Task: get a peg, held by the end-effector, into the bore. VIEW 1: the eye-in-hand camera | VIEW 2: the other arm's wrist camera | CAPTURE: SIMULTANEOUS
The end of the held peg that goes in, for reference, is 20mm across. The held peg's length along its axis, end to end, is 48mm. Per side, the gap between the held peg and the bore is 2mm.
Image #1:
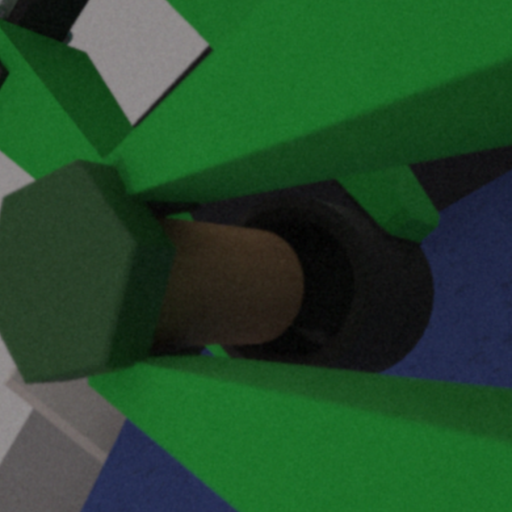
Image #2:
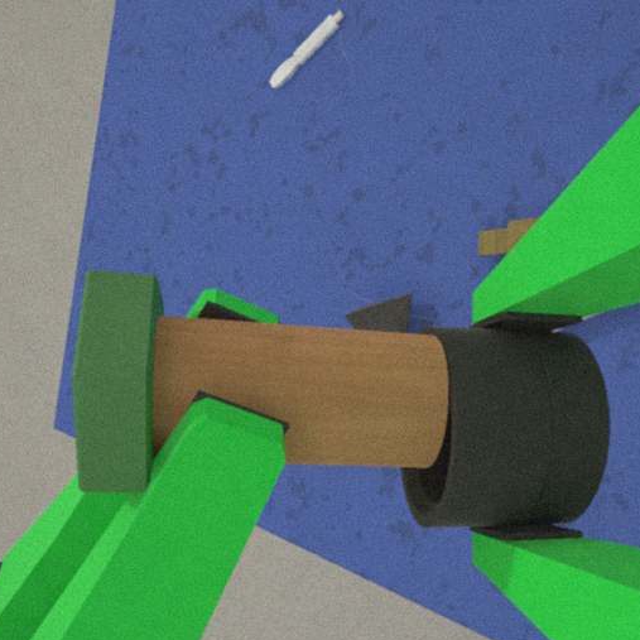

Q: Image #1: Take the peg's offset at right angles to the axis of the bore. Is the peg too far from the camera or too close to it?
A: Too far from the camera, by 5 mm.
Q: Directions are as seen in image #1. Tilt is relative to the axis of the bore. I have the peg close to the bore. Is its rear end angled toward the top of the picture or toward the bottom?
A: Bottom
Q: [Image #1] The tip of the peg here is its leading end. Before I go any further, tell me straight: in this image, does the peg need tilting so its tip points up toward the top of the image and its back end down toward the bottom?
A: No
